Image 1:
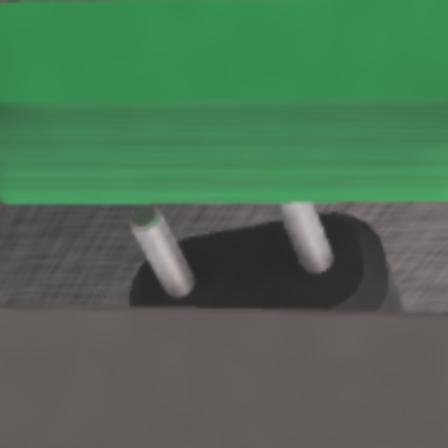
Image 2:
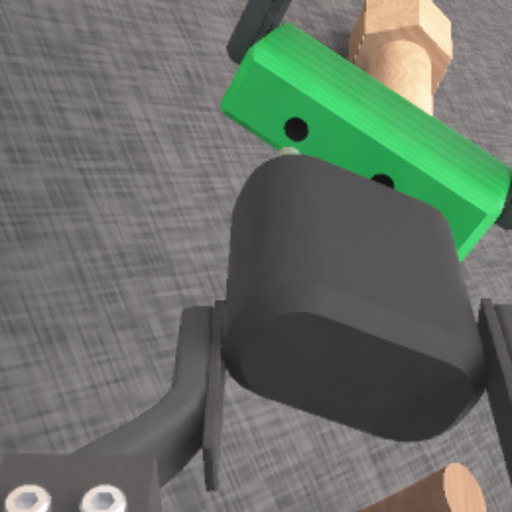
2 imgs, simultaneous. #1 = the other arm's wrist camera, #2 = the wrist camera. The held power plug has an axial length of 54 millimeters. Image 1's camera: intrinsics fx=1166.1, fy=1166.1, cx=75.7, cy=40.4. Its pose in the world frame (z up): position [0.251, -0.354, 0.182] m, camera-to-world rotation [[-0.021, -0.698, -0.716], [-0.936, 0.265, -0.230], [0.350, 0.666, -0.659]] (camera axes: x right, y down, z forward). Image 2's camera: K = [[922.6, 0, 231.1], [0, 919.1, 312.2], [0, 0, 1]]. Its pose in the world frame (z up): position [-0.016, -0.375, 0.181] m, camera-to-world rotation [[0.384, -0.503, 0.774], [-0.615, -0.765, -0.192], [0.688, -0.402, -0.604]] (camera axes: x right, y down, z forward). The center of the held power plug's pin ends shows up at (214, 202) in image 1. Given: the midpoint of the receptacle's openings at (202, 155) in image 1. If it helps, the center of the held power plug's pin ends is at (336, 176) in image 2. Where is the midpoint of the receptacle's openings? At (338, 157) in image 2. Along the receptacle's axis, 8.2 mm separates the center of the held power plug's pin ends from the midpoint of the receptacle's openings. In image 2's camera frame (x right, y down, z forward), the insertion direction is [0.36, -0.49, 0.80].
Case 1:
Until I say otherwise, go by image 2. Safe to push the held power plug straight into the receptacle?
No. Tilt the held power plug's tail end 19° to the left and 6° toward the top of the picture, pivoting on its leading end. Twist it 2° clockwise, as seen from its tail end. Shift the held power plug 1.9 mm to the left. Then guide it straight in.

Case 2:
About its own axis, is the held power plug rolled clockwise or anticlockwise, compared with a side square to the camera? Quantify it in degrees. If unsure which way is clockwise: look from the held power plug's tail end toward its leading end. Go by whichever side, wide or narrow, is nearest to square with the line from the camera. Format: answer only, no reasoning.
Clockwise, 33°

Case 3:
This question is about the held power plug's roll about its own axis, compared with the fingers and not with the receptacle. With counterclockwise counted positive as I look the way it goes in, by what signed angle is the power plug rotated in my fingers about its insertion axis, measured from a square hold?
-26°

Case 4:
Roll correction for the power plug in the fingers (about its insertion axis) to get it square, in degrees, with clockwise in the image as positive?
-26°
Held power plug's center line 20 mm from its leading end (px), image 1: (257, 293)
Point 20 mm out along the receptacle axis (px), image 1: (196, 253)
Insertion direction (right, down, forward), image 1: [-0.03, -0.72, -0.69]
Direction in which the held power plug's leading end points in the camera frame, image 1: [-0.37, -0.71, -0.60]
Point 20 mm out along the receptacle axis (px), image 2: (307, 199)
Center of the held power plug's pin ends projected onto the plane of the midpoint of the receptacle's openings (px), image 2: (348, 159)
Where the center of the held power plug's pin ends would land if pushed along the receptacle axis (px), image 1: (217, 159)

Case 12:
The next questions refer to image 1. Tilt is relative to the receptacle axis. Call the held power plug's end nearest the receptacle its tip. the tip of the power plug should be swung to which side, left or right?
right

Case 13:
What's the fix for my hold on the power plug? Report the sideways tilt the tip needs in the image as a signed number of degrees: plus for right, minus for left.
20°
